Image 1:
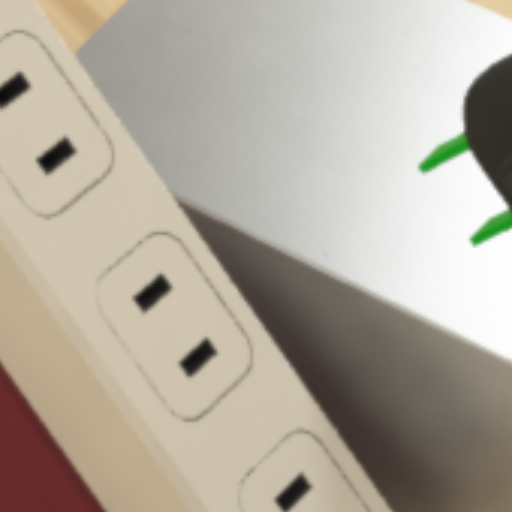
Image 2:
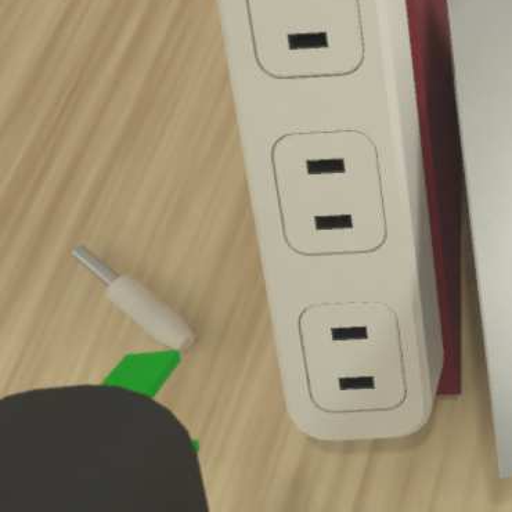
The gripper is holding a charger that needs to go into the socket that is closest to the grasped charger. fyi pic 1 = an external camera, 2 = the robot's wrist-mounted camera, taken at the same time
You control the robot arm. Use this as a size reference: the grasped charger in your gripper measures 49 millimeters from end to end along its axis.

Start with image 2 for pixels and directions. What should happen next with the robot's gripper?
Tilt the charger's rear end 4° left, pivoting on its leading end. Then slide it straight in.
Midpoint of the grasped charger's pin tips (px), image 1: [454, 197]
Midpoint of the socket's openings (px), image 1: [175, 325]
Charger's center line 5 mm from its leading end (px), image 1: [478, 184]
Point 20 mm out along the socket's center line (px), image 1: [250, 289]
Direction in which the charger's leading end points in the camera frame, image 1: [-0.61, 0.37, 0.70]
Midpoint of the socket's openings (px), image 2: [329, 194]
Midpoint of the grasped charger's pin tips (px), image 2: [165, 400]
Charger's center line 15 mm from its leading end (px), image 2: [101, 491]
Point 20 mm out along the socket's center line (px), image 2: [297, 234]
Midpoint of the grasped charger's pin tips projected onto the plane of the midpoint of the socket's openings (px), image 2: [329, 196]
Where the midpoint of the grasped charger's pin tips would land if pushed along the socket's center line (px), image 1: [176, 328]
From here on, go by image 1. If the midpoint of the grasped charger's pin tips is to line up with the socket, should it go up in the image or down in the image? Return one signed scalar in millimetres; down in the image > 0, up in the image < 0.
-0.5
